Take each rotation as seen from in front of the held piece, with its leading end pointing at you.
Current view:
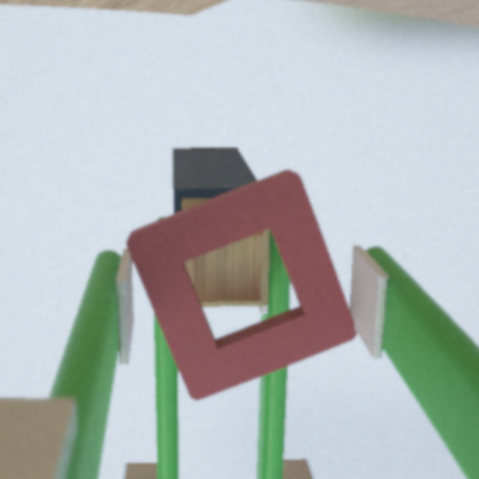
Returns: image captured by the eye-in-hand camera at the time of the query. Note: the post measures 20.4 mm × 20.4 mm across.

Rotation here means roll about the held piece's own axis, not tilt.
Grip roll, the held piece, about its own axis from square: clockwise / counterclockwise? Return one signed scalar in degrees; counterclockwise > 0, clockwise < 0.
-21
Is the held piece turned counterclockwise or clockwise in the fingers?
clockwise
